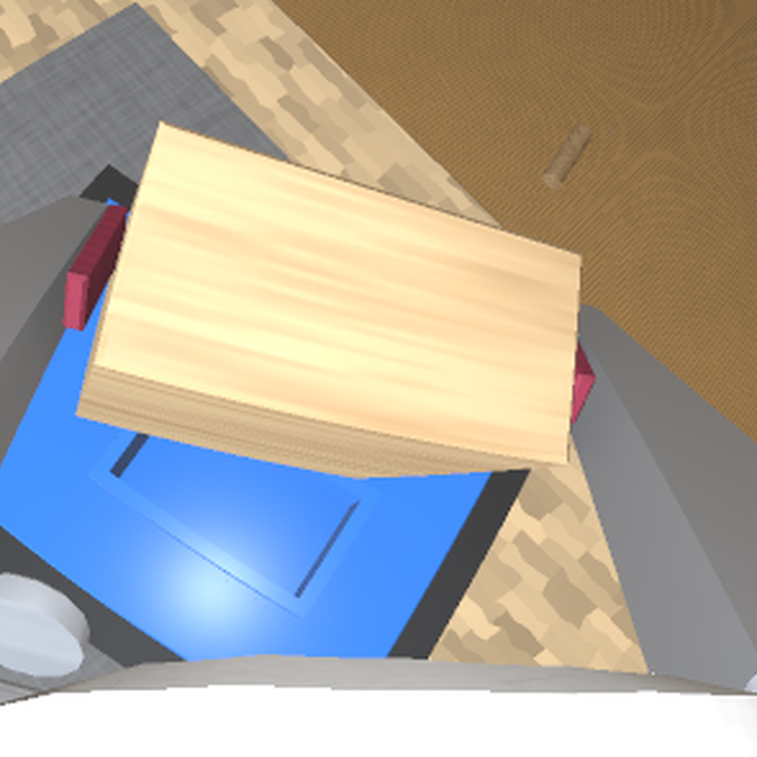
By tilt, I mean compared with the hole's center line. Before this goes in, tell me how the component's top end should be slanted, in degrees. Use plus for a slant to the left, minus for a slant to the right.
+11°
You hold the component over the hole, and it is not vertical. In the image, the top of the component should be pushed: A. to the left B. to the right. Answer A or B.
A
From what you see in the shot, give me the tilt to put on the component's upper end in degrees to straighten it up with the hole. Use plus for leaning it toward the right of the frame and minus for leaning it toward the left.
-11°
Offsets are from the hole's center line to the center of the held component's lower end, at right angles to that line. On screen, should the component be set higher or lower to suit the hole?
lower
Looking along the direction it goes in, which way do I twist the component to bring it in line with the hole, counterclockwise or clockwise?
Twist it 24° clockwise.
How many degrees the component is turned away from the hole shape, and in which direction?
24° counterclockwise
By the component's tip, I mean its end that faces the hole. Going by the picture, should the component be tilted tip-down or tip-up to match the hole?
tip-down
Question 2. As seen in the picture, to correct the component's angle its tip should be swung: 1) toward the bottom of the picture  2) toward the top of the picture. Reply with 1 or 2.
1
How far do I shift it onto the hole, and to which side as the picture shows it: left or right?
3.1 mm to the right
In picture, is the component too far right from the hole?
No
